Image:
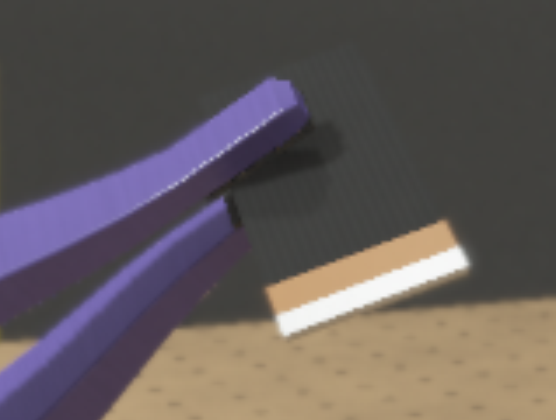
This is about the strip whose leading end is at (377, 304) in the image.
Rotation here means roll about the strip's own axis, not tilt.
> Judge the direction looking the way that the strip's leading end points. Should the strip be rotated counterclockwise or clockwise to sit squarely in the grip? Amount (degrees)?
Clockwise, 19°
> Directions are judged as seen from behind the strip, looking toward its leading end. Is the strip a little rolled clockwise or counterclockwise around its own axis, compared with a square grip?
Counterclockwise
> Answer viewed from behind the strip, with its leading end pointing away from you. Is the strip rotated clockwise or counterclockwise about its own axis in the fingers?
Counterclockwise
